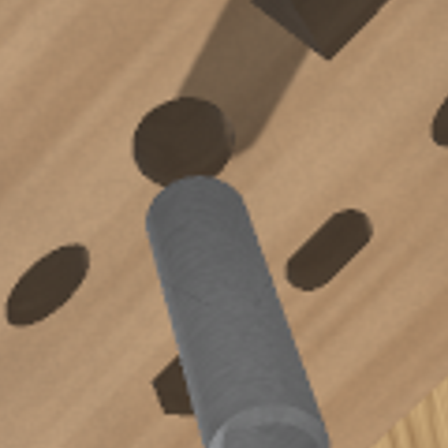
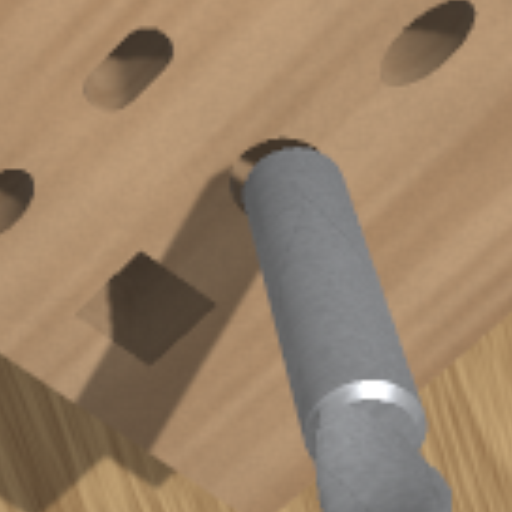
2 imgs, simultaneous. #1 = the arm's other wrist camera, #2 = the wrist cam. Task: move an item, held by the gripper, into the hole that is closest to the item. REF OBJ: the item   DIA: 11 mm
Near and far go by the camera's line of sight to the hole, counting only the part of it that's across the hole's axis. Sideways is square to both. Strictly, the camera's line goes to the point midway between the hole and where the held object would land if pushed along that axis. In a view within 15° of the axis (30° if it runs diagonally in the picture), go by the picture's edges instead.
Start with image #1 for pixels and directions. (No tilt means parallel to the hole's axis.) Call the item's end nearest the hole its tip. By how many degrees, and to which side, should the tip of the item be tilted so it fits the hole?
2° to the left
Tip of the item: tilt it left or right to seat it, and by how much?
Left by 2°
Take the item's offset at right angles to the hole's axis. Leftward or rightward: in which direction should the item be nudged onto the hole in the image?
Rightward
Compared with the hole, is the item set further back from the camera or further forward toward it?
Further back
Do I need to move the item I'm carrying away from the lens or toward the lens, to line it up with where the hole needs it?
I need to move it toward the lens.
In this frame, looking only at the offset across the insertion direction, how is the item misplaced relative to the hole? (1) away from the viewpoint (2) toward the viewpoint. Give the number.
1
